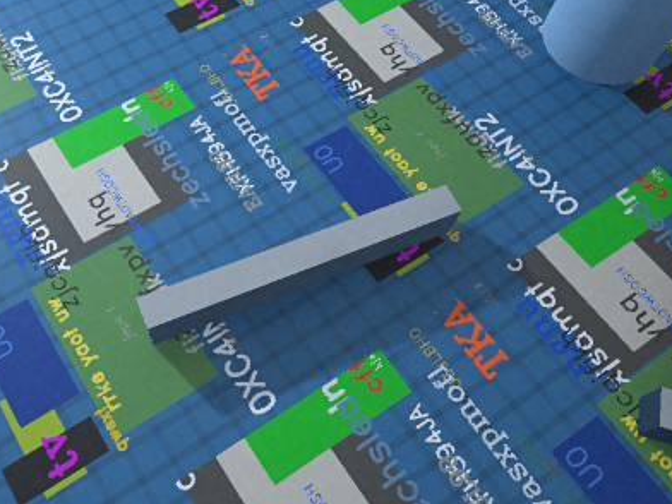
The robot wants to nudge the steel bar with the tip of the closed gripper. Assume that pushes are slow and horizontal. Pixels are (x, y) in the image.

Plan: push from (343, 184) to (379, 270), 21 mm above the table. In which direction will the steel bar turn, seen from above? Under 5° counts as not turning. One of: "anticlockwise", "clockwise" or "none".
clockwise
